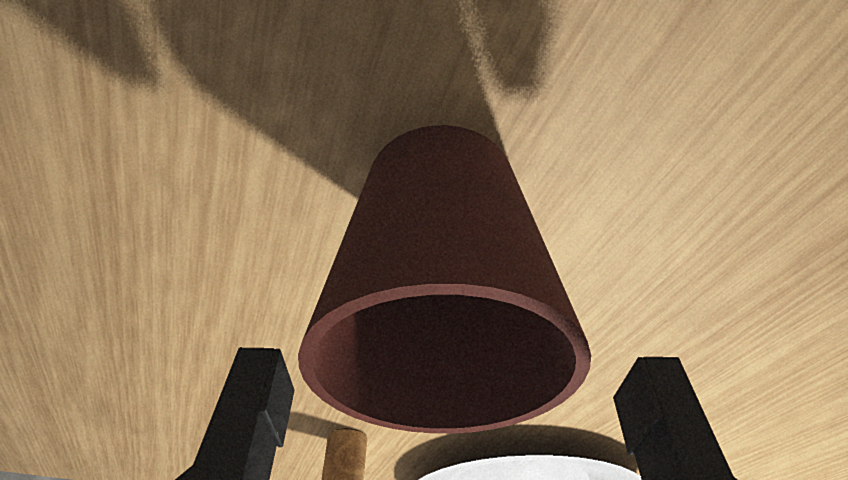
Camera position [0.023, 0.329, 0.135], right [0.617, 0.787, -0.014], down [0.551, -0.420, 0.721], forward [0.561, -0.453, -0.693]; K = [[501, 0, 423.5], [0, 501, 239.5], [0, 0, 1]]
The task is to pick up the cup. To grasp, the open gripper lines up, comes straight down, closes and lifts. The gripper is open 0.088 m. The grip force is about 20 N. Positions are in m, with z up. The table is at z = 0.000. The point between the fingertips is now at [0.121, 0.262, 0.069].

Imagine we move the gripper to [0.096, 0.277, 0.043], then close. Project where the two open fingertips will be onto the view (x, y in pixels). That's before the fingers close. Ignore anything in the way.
[272, 223] and [615, 232]

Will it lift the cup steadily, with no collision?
Yes

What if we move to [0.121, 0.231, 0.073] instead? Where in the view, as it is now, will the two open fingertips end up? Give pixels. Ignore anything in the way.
[213, 417] and [524, 424]

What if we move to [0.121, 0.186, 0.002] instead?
[200, 282] and [408, 287]

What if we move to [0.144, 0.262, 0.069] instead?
[350, 402] and [655, 409]

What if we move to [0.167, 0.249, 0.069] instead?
[371, 440] and [641, 446]

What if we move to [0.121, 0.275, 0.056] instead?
[330, 312] and [659, 319]

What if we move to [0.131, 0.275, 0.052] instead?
[357, 318] and [666, 326]

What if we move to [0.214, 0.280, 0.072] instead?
[528, 470] and [782, 475]
